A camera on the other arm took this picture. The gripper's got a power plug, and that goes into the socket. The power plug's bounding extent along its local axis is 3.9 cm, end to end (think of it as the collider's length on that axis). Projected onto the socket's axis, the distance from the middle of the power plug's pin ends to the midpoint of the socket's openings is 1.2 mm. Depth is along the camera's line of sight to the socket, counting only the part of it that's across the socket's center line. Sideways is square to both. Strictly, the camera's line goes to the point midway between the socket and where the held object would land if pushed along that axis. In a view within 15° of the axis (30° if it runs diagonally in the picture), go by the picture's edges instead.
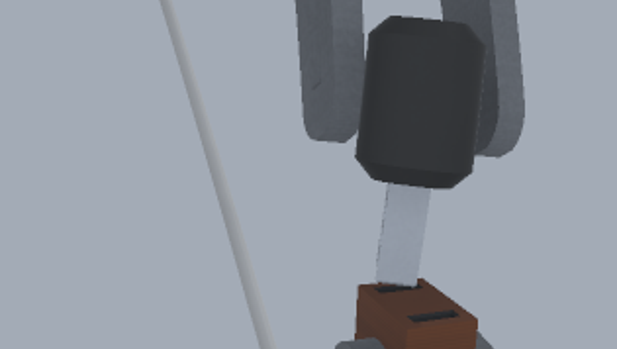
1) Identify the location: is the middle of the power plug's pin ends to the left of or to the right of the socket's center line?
Left
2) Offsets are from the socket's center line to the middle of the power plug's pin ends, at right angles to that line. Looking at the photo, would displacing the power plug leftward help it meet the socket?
No
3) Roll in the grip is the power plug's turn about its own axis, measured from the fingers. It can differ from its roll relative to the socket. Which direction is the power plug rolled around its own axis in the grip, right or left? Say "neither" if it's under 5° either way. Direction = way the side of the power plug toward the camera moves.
Left
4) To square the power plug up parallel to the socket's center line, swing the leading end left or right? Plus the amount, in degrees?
6° right
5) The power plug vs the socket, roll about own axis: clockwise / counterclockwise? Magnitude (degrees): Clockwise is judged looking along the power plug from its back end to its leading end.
24° clockwise
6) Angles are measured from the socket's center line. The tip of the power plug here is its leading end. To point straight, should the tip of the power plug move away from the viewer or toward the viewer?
away
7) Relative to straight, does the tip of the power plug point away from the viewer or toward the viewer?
toward
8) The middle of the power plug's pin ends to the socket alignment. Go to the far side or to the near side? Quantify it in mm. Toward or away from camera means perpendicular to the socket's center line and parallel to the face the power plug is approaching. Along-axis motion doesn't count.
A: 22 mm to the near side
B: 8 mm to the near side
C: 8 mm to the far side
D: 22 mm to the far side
B
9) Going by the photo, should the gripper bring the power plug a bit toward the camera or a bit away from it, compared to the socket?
A bit toward the camera, 8 mm.
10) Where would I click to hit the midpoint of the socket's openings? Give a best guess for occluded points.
[415, 301]
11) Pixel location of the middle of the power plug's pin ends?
[394, 275]
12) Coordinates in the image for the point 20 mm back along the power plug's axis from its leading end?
[412, 149]
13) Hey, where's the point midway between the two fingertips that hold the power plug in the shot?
[417, 145]
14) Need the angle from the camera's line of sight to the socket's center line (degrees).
70
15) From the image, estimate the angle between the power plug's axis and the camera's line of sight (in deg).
78
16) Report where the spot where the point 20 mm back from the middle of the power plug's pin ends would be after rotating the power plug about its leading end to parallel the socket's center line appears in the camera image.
[400, 150]
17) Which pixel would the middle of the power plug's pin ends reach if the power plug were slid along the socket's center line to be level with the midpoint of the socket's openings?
[394, 282]
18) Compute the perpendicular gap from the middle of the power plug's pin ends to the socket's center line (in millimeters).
9
